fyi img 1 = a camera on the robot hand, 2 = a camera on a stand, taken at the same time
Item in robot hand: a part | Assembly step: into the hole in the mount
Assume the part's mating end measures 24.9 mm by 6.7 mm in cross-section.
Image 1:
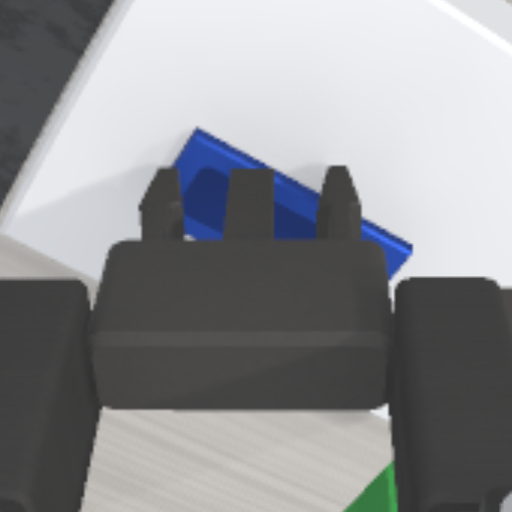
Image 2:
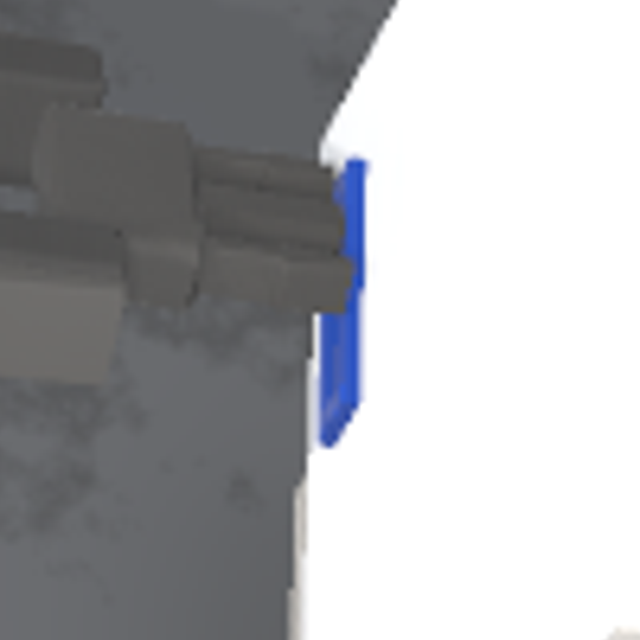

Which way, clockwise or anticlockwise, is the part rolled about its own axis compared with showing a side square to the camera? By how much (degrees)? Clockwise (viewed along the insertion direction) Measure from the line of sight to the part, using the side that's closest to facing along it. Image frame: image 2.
Clockwise, 32°
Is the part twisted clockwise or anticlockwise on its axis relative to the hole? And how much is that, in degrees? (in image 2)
Anticlockwise, 32°
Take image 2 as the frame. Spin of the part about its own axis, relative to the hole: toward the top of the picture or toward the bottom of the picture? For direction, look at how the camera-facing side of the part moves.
Up
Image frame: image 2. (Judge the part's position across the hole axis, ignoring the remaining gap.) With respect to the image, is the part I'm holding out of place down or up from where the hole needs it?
up
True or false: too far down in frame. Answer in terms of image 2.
False
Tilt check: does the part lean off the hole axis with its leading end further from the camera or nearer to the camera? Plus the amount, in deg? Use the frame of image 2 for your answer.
0°
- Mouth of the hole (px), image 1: (280, 234)
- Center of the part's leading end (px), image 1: (252, 190)
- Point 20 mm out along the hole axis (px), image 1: (277, 336)
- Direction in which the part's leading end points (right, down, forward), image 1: [0.00, -0.59, 0.80]
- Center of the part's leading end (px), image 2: (339, 239)
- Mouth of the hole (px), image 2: (331, 300)
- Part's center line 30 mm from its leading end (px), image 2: (78, 200)
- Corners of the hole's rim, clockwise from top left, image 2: (342, 186), (336, 389), (321, 414), (327, 212)
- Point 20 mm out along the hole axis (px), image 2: (158, 273)
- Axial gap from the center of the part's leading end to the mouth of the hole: 0.1 mm
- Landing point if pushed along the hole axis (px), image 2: (340, 239)
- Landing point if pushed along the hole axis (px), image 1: (253, 189)
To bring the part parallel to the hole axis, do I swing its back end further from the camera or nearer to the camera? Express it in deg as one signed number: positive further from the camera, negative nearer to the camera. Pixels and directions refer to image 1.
0
